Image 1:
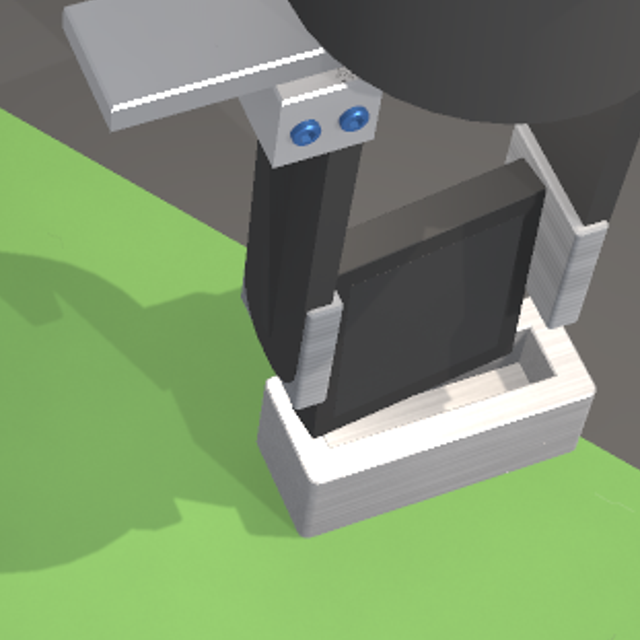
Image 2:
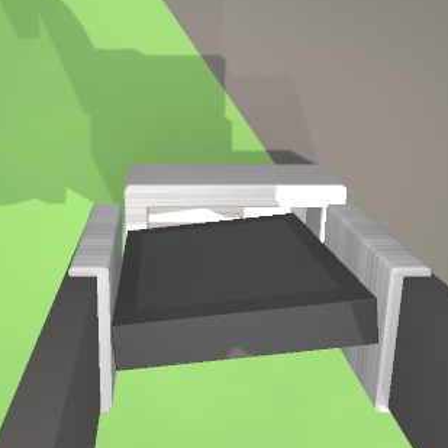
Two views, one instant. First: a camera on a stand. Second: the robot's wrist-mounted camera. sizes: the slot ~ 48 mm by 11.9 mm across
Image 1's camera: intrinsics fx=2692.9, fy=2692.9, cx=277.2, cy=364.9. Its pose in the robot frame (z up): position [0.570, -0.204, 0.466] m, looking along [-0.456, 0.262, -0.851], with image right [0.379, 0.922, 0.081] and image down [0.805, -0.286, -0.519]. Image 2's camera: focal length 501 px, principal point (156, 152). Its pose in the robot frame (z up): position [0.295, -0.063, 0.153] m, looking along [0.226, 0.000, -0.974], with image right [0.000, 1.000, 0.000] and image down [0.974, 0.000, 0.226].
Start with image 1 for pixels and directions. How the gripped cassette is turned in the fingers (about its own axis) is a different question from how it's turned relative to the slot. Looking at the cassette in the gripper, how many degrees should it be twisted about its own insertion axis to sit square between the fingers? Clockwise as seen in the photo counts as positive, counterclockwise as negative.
6°
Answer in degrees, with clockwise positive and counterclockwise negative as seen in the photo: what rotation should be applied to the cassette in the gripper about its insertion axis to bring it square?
+6°
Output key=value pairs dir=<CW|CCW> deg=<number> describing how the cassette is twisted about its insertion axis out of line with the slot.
dir=CCW deg=6
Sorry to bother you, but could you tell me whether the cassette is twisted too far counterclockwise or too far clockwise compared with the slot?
Counterclockwise
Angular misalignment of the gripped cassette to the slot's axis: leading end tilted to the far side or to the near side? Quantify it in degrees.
Near side, 3 degrees
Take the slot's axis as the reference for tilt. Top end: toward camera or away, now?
away
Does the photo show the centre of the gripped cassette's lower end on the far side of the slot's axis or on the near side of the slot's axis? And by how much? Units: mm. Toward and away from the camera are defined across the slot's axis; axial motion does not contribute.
Near side, 4.0 mm
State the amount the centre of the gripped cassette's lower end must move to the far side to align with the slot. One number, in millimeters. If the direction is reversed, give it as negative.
4.0
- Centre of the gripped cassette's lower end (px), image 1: (402, 380)
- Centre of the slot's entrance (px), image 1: (431, 385)
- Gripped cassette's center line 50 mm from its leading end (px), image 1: (429, 219)
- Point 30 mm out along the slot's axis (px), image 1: (452, 302)
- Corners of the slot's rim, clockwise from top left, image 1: (306, 396), (529, 326), (555, 374), (330, 447)
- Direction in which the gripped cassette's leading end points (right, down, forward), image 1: [-0.06, 0.57, 0.82]
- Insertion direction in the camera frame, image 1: [-0.08, 0.52, 0.85]
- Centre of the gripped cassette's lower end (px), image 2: (211, 236)
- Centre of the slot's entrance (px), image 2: (234, 228)
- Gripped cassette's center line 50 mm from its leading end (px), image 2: (244, 332)
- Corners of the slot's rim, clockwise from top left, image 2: (148, 207), (322, 207), (319, 248), (148, 248)
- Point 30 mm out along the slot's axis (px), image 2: (255, 279)
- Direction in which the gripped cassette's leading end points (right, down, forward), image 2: [0.00, -0.16, 0.99]
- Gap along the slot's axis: 5.7 mm
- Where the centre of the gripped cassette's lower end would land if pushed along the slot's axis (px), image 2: (209, 228)
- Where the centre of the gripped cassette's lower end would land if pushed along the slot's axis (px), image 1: (399, 395)
